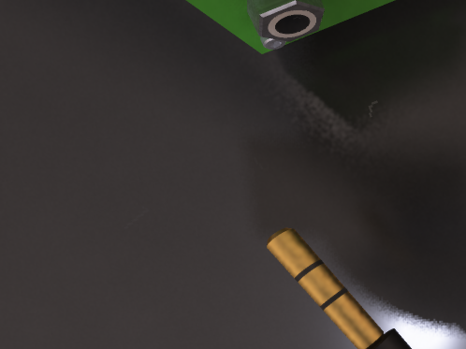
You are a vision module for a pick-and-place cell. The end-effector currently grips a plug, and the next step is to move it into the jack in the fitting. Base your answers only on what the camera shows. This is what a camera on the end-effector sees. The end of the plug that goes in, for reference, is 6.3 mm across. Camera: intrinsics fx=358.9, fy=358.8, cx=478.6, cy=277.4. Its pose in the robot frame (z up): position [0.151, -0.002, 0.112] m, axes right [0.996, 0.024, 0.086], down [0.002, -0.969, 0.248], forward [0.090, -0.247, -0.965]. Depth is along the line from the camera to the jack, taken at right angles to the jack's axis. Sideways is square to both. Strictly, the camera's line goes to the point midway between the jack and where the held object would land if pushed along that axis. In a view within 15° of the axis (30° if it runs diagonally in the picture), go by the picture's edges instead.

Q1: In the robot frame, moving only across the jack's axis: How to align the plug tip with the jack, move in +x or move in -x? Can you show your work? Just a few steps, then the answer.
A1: Move right ≈ 20.9 mm, along [0.88, 0.36, -0.31]
Move away from the camera ≈ 4.7 mm, along [-0.29, -0.12, -0.95]
x: 20.9 × 0.88 + 4.7 × -0.29 = 17.0 mm
Answer: +x

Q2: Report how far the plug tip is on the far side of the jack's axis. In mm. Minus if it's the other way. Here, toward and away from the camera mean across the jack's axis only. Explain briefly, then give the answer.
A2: Tip at x=277, y=234, jack at x=292, y=24
Gap along the axis ≈ 37.4 mm
Pushed straight in, it lands at x=170, y=36
Its miss has a component of 14.2 px toward the camera
Scale that way ≈ 3.02 px/mm
Offset = 14.2 / 3.02 = 4.7 mm
Answer: -4.7

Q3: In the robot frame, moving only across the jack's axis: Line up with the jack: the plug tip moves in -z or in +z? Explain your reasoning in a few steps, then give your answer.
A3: Move right ≈ 20.9 mm, along [0.88, 0.36, -0.31]
Move away from the camera ≈ 4.7 mm, along [-0.29, -0.12, -0.95]
z: 20.9 × -0.31 + 4.7 × -0.95 = -10.9 mm
Answer: -z

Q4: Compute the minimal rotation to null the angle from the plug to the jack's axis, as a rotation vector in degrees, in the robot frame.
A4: [5, 2, -16]

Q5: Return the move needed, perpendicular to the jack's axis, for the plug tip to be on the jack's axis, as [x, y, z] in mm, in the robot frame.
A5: [17.0, 7.0, -10.9]

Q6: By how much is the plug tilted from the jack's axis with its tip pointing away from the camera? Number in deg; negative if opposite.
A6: 10

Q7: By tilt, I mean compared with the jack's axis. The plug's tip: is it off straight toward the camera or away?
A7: Away, by 10°.

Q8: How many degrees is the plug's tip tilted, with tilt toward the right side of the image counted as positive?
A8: -14°

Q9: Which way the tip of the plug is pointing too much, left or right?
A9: It points too much to the left.

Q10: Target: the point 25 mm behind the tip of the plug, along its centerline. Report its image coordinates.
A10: x=359, y=327

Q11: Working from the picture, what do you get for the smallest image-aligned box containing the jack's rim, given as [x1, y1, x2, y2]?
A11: [274, 14, 309, 33]

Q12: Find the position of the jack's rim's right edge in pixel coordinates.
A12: x=309, y=20

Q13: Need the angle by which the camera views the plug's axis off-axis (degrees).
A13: 76°

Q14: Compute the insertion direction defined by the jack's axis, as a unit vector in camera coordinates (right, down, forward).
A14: [-0.36, -0.90, -0.26]

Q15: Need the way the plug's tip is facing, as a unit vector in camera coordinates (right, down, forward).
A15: [-0.61, -0.78, -0.16]

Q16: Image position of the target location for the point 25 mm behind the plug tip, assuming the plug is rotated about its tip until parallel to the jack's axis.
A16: x=334, y=339
